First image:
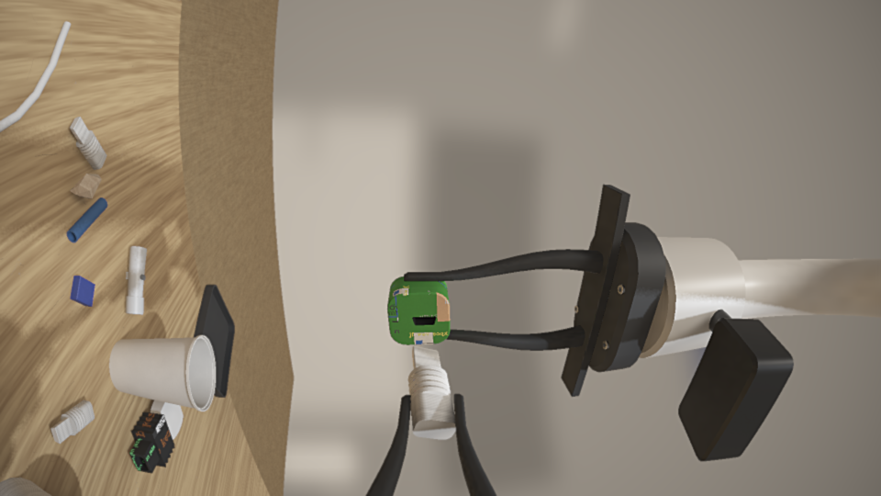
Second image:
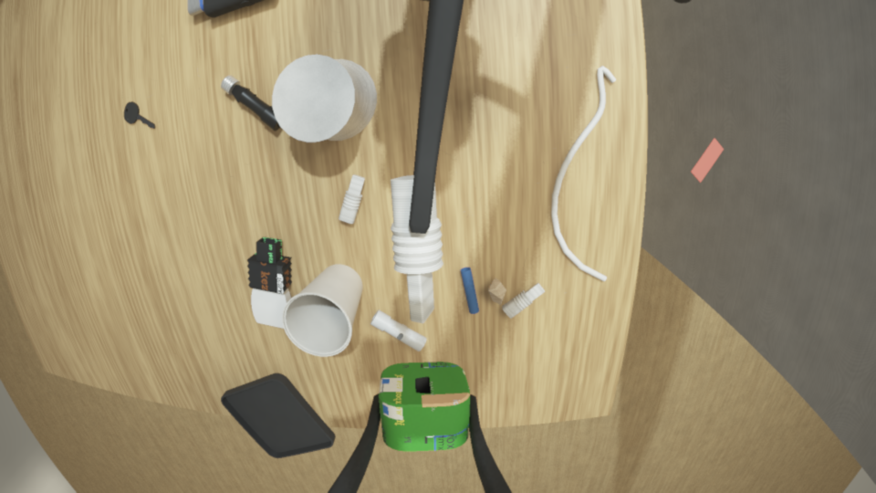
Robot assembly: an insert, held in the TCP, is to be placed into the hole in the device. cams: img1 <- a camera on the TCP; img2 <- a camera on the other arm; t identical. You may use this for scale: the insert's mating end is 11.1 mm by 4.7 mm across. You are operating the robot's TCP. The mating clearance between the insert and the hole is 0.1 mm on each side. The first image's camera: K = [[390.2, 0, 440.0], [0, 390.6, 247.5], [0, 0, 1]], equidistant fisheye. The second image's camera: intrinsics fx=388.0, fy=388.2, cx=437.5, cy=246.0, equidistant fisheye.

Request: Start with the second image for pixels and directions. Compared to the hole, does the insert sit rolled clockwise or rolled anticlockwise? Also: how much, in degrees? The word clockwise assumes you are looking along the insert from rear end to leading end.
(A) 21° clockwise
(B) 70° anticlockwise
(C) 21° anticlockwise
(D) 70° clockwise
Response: A
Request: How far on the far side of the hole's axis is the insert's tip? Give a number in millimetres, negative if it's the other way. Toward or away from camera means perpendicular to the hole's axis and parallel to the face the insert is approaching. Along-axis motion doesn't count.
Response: 0.5
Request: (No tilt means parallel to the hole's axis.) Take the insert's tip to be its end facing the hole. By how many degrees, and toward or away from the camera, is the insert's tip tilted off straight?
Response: 4 degrees, away from the camera.
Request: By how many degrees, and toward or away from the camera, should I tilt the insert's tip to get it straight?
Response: 4 degrees, toward the camera.
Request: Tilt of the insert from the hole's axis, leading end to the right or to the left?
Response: Right
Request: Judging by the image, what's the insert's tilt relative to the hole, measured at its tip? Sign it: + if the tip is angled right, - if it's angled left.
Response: 3°
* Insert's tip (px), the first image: (423, 352)
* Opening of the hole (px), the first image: (424, 321)
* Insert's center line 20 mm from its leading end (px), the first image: (428, 385)
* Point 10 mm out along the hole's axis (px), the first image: (424, 333)
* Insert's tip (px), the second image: (422, 315)
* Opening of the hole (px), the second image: (422, 385)
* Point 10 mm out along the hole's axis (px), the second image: (422, 358)
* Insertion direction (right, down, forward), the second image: [0.01, 0.98, 0.18]
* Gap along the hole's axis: 24.5 mm
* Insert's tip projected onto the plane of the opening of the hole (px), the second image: (423, 384)
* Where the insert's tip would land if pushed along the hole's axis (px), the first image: (423, 320)
